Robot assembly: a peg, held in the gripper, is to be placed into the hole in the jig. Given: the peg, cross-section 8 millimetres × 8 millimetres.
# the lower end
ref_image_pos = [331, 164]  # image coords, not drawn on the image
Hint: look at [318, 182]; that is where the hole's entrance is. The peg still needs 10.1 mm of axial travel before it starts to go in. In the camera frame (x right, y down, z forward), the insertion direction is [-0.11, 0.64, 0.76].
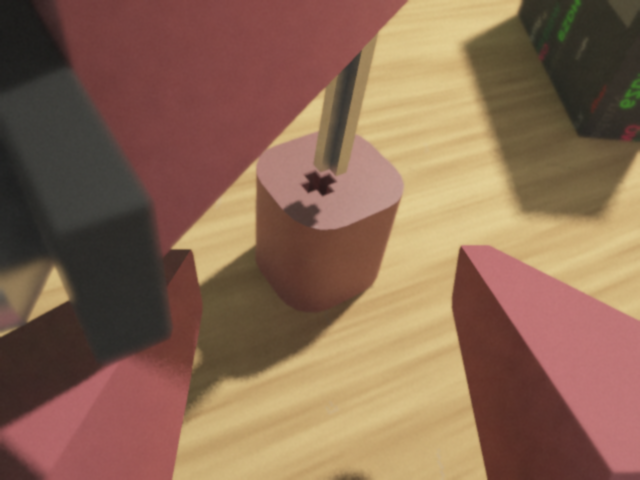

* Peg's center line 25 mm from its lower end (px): [349, 69]
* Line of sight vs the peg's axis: 48.6°
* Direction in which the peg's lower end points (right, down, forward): [-0.14, 0.63, 0.76]
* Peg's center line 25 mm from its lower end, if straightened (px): [345, 68]
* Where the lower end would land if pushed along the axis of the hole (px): [326, 195]
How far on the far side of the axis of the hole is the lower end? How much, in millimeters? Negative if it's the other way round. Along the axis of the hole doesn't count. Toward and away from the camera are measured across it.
-4.1
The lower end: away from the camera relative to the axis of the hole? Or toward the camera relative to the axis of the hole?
Toward
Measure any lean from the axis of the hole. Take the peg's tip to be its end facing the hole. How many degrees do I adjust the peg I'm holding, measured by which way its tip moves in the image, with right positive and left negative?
1.8°
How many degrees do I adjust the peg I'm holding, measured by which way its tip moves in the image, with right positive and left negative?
1.8°
